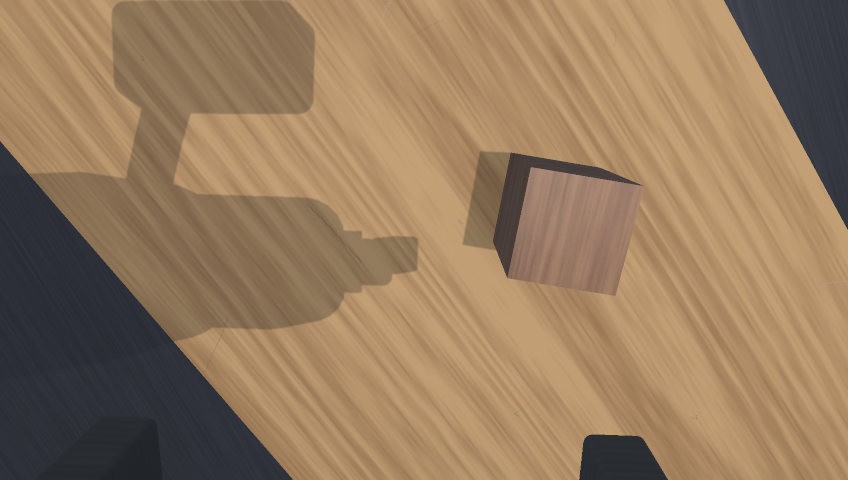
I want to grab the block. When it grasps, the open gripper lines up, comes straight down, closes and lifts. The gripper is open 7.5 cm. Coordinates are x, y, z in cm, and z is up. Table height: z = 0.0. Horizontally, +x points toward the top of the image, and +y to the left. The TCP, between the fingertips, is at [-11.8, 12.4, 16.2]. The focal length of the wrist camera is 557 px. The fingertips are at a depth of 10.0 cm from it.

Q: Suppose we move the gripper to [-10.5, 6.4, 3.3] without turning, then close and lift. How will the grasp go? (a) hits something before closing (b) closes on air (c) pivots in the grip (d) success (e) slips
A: d

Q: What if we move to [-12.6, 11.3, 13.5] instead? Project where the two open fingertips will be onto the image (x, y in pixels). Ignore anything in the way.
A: [267, 409] and [595, 421]

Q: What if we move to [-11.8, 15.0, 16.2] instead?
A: [17, 449] and [431, 465]

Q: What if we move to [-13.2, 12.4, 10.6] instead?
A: [261, 371] and [526, 381]

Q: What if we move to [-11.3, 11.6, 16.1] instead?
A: [203, 422] and [624, 438]

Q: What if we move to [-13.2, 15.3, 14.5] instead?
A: [72, 460] and [420, 474]
